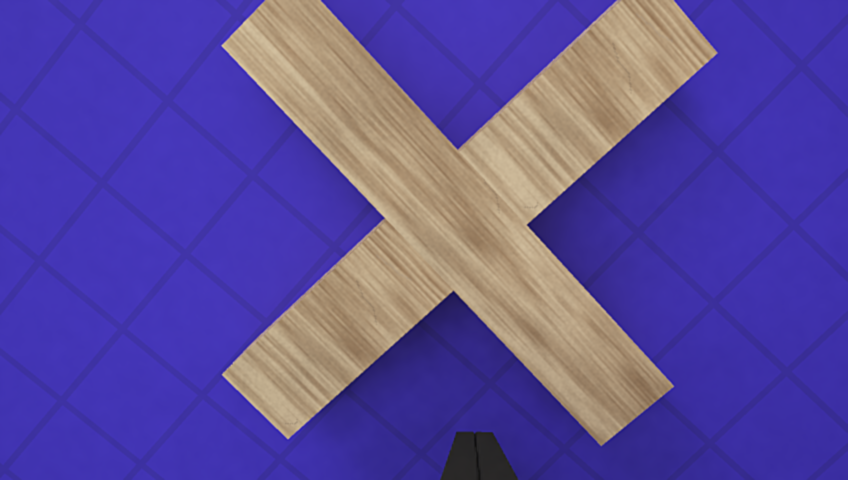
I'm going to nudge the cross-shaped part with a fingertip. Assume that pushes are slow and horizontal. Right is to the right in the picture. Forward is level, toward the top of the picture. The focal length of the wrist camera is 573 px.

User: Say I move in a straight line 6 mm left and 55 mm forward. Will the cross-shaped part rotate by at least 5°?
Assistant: No
